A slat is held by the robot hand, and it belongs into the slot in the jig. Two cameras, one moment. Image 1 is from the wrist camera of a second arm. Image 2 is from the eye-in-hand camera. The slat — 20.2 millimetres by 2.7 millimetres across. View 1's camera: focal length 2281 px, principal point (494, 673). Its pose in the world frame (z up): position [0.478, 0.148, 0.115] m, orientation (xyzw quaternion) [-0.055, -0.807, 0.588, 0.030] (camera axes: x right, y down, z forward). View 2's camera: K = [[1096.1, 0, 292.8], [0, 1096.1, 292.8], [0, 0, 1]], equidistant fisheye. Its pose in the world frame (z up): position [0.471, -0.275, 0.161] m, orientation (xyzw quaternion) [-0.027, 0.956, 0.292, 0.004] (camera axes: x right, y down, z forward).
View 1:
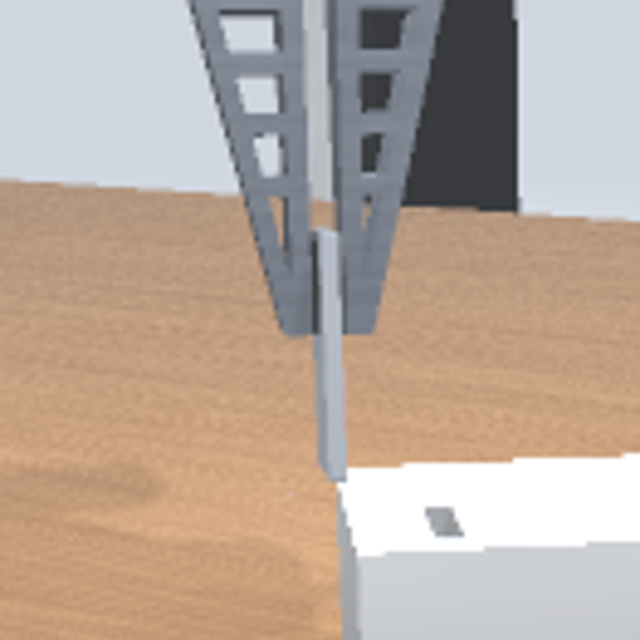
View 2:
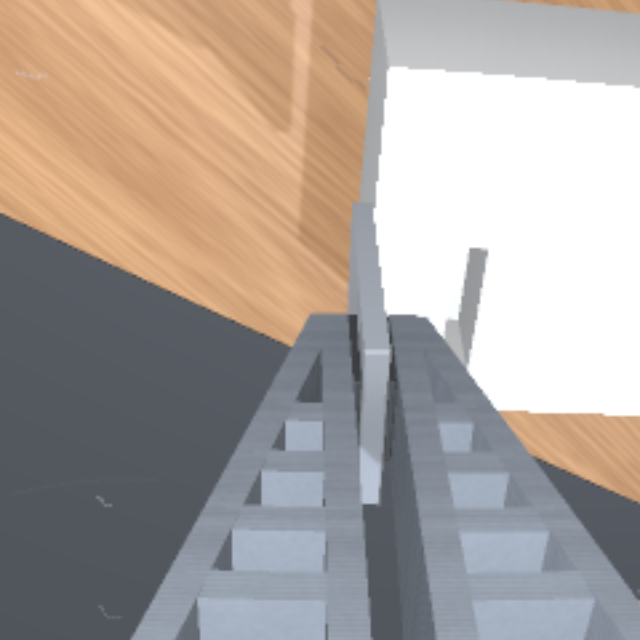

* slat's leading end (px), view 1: (332, 472)
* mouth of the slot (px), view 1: (444, 519)
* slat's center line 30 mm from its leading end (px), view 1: (324, 273)
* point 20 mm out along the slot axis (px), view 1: (440, 387)
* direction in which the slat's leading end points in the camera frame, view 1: [0.02, 0.97, 0.23]
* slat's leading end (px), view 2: (359, 270)
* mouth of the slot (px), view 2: (463, 314)
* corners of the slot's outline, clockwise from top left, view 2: (457, 249), (489, 251), (467, 375), (438, 374)
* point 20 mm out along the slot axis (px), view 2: (478, 403)
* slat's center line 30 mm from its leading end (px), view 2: (369, 398)
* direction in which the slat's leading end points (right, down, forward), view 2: [0.01, -0.49, 0.87]
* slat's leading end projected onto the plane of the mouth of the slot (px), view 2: (358, 248)
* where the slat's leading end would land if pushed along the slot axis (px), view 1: (333, 508)

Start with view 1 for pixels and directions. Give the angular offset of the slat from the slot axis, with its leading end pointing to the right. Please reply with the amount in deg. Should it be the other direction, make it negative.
0

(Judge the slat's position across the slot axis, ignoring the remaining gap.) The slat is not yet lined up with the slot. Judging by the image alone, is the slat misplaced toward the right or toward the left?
Toward the left

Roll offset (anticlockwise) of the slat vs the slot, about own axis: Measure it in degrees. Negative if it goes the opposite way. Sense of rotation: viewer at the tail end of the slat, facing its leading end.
2

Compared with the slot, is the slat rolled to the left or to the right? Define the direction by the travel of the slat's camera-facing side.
right

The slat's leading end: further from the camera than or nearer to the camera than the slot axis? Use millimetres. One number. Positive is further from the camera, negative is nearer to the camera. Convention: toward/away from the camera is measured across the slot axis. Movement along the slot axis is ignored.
9.0

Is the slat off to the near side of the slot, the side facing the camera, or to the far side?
far

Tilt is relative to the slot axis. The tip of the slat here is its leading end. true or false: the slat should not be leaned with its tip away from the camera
false

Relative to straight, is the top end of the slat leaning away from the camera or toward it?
It leans 5 degrees away from the camera.

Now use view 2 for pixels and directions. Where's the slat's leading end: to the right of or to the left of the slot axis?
left

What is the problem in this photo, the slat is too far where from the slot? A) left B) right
A
